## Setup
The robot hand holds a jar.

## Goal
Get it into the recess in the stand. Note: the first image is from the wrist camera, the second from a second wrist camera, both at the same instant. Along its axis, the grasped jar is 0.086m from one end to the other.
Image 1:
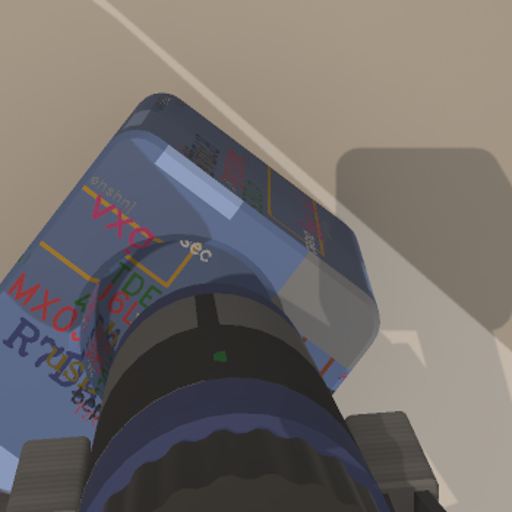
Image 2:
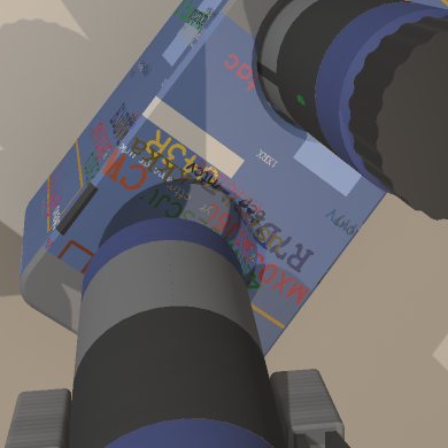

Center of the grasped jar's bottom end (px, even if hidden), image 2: x=163, y=285
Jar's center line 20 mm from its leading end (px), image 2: x=168, y=345
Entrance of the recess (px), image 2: x=182, y=262
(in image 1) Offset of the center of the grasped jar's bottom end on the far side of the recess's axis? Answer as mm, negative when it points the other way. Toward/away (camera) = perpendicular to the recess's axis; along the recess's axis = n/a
0.3
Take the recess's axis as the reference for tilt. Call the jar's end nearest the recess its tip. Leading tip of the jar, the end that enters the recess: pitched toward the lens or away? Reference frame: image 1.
Away
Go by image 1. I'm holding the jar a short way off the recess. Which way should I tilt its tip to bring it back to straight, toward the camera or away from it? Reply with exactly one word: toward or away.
toward
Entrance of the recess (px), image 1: x=178, y=342
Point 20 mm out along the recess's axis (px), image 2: x=198, y=300
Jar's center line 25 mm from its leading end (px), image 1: x=216, y=433
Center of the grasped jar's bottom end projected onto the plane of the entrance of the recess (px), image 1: x=214, y=350
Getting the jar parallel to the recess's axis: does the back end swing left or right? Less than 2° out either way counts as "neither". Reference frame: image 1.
Left
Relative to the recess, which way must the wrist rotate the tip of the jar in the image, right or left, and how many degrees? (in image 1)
Right, 4 degrees
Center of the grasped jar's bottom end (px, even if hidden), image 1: x=210, y=384
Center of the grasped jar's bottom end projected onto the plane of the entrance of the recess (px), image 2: x=154, y=258
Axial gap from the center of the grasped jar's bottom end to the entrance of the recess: 14.4 mm
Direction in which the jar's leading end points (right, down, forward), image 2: [-0.12, -0.27, 0.95]
